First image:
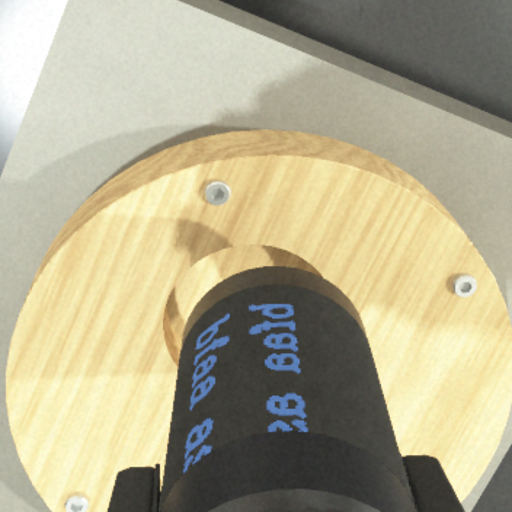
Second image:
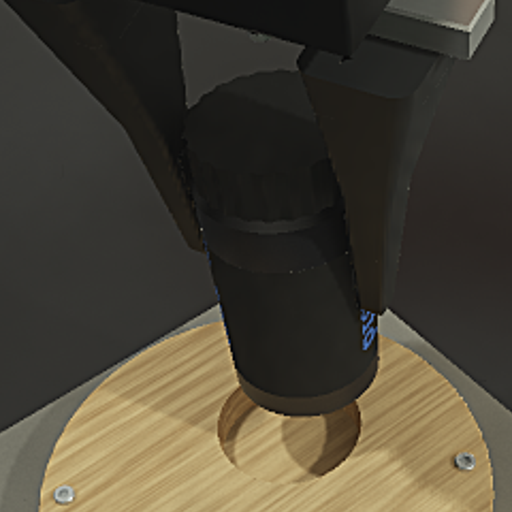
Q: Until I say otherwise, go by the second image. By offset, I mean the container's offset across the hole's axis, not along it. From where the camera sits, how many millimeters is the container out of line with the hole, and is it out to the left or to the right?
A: 7.5 mm, to the right

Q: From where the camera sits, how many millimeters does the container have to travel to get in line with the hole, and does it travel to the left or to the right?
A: 7.5 mm, to the left

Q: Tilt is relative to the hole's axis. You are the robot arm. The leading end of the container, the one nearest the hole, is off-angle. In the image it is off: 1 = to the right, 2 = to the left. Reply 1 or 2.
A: 1

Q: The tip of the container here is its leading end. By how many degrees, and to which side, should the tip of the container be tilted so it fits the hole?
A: 2° to the left

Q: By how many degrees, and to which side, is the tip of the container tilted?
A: 2° to the right

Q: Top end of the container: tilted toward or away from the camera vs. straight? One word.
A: away

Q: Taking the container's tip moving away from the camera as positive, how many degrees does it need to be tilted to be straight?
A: 3°

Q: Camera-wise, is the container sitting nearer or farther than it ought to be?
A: farther

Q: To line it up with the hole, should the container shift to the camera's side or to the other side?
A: the camera's side

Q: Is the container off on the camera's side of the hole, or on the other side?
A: the other side
